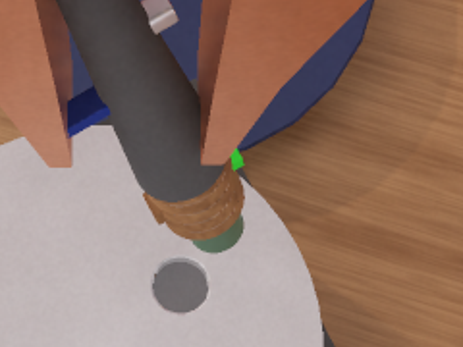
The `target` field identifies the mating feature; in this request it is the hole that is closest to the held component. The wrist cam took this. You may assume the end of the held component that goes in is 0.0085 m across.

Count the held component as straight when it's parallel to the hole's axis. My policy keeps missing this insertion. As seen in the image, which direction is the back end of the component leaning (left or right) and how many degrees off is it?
Left, 17 degrees

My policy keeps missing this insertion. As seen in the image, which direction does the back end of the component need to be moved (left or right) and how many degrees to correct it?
Right, 17 degrees

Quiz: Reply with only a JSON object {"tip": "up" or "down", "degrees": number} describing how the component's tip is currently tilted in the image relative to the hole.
{"tip": "down", "degrees": 10}

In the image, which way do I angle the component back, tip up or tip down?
Tip up

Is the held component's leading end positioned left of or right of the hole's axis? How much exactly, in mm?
4.8 mm right

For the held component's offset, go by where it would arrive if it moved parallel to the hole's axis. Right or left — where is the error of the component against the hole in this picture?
Right

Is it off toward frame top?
Yes

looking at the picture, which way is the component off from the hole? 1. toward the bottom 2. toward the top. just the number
2
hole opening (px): (181, 284)
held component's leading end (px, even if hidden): (217, 228)
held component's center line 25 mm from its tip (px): (174, 147)
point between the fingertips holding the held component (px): (135, 116)
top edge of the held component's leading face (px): (217, 204)
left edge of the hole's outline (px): (152, 284)
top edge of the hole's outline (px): (180, 257)
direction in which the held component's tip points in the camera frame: [0.30, 0.30, 0.90]
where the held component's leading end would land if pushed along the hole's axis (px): (209, 254)
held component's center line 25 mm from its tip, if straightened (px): (232, 176)
